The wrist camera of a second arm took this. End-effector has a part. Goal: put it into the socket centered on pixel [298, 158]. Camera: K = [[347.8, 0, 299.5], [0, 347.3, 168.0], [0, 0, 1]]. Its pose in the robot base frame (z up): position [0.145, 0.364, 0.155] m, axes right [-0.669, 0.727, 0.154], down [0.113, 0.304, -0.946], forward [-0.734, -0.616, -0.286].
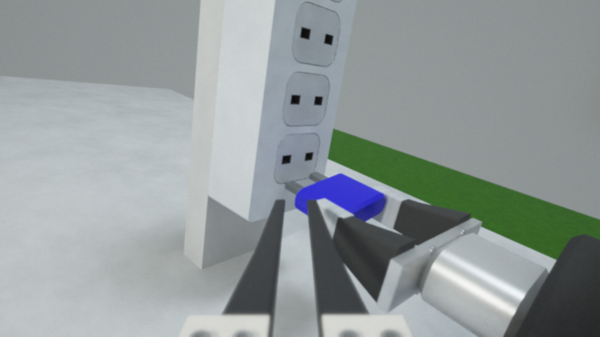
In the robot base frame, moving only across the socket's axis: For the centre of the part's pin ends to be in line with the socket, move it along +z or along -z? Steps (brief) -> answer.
Move down in the image ≈ -12.5 mm, along [0.36, 0.00, -0.93]
Move farther from the camera ≈ -8.3 mm, along [-0.93, 0.00, -0.36]
z: -12.5 × -0.93 + -8.3 × -0.36 = 14.6 mm
Final answer: +z

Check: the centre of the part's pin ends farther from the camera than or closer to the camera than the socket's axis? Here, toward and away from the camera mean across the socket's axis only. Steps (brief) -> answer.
Tip at (300, 179), socket at (298, 158)
Gap along the axis ≈ 2.4 mm
Pushed straight in, it lands at (298, 178)
Its miss has a component of 7.7 px farther from the camera
Scale that way ≈ 0.93 px/mm
Offset = 7.7 / 0.93 = 8.3 mm
Final answer: Farther

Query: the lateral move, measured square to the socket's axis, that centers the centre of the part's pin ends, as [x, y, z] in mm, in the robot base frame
[3.2, 0.0, 14.7]

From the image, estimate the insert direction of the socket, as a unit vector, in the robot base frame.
[0.00, -1.00, 0.00]

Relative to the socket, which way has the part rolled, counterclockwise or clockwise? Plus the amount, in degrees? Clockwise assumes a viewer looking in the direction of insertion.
Counterclockwise, 11°

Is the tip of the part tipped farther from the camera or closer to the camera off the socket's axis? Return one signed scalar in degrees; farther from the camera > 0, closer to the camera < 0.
+3

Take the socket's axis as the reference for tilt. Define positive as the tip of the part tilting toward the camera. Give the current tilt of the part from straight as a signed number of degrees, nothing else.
-3

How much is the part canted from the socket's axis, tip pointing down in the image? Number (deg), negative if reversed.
-4

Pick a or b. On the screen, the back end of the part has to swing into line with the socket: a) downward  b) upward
b

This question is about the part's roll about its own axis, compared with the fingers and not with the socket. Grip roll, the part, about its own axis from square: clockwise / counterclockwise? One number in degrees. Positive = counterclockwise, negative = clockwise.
+11

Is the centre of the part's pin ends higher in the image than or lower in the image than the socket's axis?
Lower

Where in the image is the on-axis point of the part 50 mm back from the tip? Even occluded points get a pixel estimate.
(358, 211)

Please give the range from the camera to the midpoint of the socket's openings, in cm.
23.0 cm

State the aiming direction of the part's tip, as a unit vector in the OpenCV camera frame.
[-0.67, -0.35, 0.65]

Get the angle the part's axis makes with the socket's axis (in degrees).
5°
